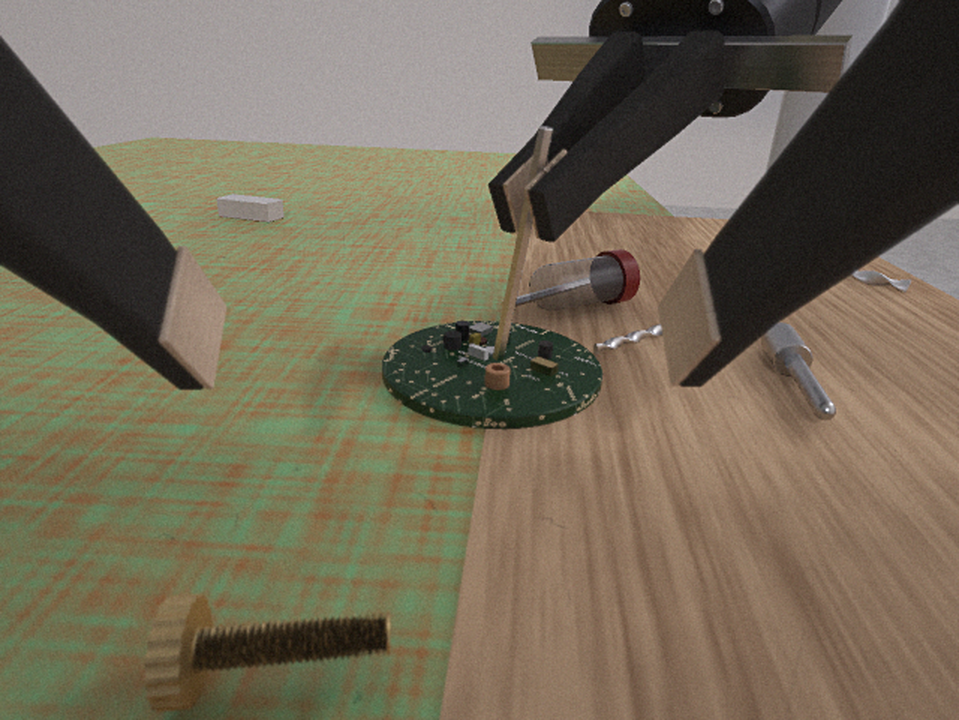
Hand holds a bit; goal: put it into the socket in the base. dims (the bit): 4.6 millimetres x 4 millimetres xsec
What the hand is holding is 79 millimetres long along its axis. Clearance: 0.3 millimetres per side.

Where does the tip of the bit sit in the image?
[498, 358]

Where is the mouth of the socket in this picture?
[497, 367]

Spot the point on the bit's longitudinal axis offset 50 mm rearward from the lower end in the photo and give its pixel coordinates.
[526, 223]

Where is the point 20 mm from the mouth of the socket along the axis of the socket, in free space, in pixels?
[500, 315]

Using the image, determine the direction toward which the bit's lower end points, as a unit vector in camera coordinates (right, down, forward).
[-0.16, 0.84, 0.51]

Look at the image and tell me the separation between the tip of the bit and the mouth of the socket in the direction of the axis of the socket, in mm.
4 mm

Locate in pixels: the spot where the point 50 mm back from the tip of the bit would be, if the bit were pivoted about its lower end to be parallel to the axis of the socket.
[505, 217]

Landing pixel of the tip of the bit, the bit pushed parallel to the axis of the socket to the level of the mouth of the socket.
[497, 367]

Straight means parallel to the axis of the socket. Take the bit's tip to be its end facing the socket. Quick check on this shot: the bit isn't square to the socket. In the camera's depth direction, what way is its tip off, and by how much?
Away from the camera, 5.6°

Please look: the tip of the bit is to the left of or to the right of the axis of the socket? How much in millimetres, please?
0 mm

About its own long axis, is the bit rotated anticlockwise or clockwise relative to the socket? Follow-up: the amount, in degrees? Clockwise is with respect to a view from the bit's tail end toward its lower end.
Unclear from this view: probably between 10.0° clockwise and 44.0° anticlockwise. I'd look again from closer, or from another side.

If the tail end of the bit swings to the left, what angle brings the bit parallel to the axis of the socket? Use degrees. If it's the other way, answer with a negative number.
7.5
